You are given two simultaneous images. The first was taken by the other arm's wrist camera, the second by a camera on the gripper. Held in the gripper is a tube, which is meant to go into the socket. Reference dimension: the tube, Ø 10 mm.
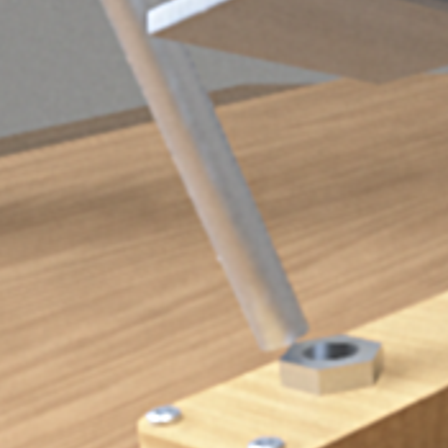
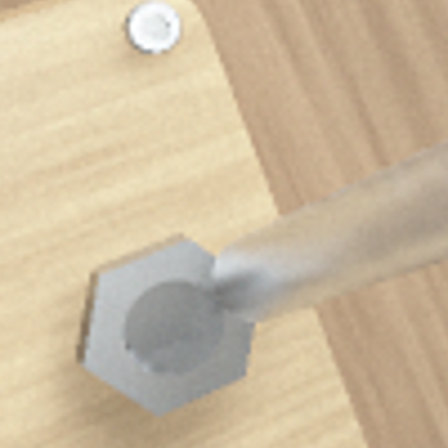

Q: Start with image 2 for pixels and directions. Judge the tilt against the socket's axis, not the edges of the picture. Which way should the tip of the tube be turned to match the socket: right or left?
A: Right

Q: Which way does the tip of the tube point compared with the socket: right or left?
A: Left

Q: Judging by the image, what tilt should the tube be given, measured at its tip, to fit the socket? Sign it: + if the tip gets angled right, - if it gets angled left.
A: 7°

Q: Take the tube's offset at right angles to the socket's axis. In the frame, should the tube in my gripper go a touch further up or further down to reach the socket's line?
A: down

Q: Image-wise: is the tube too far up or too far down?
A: Too far up

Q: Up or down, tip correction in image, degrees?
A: Up 16°

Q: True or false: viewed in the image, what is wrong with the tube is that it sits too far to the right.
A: True
